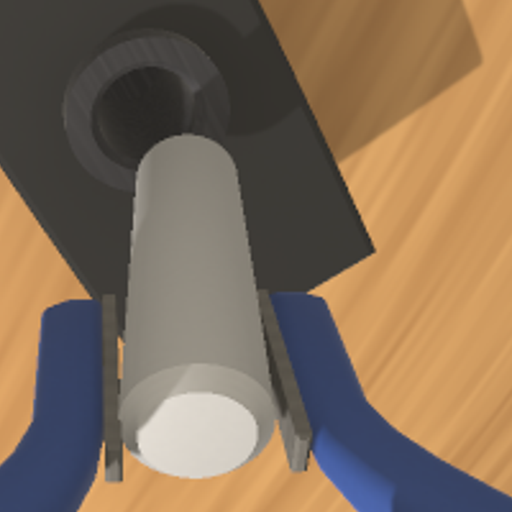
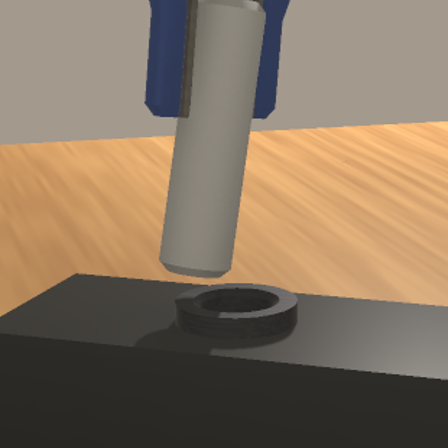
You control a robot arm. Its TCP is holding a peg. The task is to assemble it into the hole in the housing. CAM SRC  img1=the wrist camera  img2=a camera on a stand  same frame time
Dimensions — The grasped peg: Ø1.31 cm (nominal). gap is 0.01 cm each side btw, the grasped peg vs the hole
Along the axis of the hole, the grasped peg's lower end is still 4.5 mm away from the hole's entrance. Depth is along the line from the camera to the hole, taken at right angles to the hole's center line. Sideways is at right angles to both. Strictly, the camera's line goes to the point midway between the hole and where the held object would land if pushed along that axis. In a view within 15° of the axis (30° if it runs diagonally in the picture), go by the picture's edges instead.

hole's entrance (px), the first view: [149, 117]
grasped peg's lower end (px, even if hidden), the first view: [186, 175]
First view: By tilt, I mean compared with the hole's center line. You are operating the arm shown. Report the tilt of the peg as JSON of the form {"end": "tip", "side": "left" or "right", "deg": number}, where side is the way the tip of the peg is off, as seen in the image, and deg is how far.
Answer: {"end": "tip", "side": "right", "deg": 11}
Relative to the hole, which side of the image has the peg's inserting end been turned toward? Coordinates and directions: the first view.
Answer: Right
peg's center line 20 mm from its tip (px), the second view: [208, 163]
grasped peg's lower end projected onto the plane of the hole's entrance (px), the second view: [194, 297]
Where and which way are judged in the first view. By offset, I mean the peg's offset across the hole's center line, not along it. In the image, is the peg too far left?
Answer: No
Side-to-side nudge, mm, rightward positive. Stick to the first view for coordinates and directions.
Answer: -0.9 mm
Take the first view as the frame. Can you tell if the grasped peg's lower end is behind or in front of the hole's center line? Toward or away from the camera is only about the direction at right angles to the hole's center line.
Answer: behind
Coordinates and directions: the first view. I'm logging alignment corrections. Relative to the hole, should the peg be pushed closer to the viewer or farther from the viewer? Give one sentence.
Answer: It should be pushed closer to the viewer.
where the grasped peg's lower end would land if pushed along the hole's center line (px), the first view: [179, 161]
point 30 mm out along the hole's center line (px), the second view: [234, 136]
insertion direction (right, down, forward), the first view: [-0.16, -0.32, 0.93]
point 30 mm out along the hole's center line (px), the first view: [203, 225]
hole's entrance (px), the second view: [236, 299]
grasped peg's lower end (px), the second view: [193, 273]
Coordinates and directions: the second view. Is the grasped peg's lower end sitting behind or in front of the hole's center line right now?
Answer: behind
